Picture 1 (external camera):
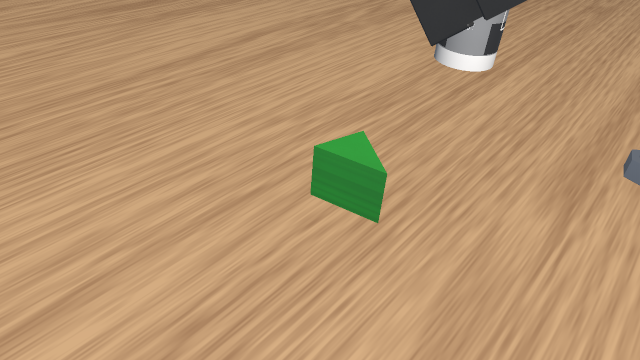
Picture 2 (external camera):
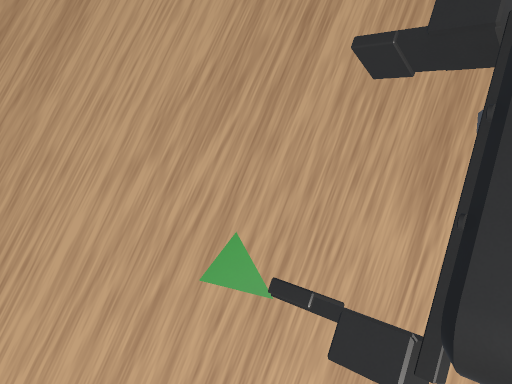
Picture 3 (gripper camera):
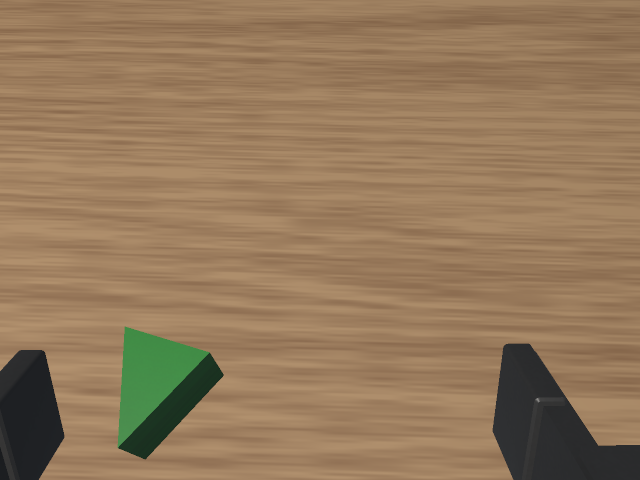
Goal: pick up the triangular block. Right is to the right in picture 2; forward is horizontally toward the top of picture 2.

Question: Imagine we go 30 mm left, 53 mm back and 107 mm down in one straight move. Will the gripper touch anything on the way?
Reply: Yes.
